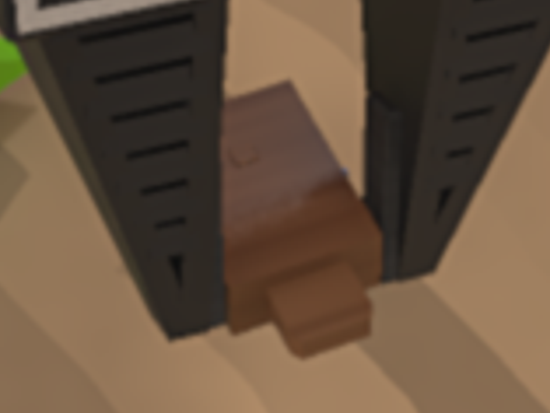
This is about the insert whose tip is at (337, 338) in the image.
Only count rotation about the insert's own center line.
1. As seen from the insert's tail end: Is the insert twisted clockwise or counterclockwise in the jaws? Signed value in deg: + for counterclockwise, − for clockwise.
-7.4
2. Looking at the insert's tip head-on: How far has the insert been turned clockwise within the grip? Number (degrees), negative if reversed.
-7.4
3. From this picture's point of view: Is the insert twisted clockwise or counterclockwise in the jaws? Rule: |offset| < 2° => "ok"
Counterclockwise
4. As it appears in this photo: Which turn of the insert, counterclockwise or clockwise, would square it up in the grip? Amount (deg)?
Clockwise, 7.4°
